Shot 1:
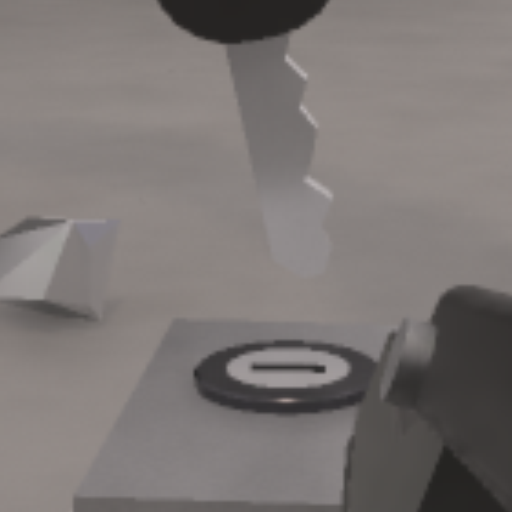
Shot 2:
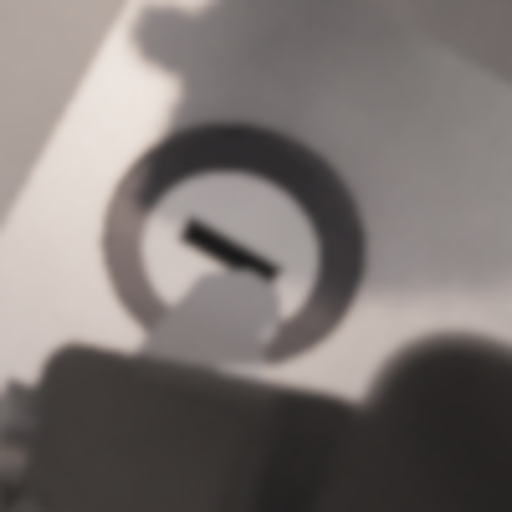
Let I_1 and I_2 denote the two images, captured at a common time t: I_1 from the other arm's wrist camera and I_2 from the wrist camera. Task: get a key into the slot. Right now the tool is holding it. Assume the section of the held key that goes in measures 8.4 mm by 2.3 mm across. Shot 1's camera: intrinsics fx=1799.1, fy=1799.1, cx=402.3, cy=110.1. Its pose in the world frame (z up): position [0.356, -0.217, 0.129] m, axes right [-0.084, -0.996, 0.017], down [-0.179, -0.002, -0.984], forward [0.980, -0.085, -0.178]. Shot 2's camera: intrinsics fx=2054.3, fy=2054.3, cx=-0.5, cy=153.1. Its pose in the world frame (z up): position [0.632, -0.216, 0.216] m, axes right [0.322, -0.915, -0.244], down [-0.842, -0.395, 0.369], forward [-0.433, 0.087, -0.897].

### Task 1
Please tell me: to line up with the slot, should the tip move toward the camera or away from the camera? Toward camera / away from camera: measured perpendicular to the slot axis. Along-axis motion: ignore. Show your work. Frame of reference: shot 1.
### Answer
Shot 1: tip at (312, 271), slot at (288, 368)
Shot 2: tip at (260, 291), slot at (229, 253)
Let g be the gap along the axis, d the offset away from shot 1's camera, and s the offset to the right in shot 1
s ≈ 2.8 mm
In shot 1 it looks 11.3 mm out along the axis: 0.95 g + 0.32 d = 11.3
In shot 2 it looks 2.0 mm out along the axis: 0.44 g - 0.89 d + 0.1 s = 2.0
Solving: g = 10.8 mm, d = 3.4 mm
=> toward
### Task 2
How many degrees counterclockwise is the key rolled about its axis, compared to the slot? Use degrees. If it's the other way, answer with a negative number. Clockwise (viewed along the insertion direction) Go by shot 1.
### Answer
8
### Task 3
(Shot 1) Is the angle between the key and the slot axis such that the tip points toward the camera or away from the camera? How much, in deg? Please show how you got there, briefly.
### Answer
If it were straight, the key would be seen about 75° from end-on
It's seen about 65° from end-on
Its back end leans 75 - 65 = 10° toward the camera, so its tip points away from the camera
=> away, 10°
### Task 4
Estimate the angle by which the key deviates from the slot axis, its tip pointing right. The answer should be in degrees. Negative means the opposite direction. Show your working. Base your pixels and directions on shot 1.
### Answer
Tip at (312, 271)
30 mm back along its center line: (261, 34)
If it were straight, that would be at (314, 18)
The difference has a component of 53.2 px left
At about 8.83 px/mm, that's 53.2 / 8.83 = 6.0 mm
Its back end leans asin(6.0 / 30) = 12° that way, so its tip points right
=> 12
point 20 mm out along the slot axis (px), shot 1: (289, 201)
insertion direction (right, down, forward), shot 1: [-0.02, 0.98, 0.18]
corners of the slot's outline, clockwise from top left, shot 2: (191, 214), (284, 267), (268, 293), (175, 240)
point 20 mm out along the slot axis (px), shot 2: (191, 365)
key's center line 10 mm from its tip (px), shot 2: (208, 355)
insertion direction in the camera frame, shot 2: [0.24, -0.37, 0.90]
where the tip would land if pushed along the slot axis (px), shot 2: (277, 235)
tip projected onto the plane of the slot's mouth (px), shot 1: (312, 359)
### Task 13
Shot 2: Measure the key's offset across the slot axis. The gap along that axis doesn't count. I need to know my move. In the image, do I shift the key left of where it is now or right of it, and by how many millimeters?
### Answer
Left of it, 3.2 mm
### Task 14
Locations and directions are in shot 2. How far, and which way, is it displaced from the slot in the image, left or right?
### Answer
3.2 mm right
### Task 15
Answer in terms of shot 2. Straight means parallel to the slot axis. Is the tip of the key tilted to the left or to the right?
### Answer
The tip is tilted to the right.
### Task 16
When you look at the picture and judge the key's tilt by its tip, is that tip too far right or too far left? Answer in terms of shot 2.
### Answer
The tip is too far right.
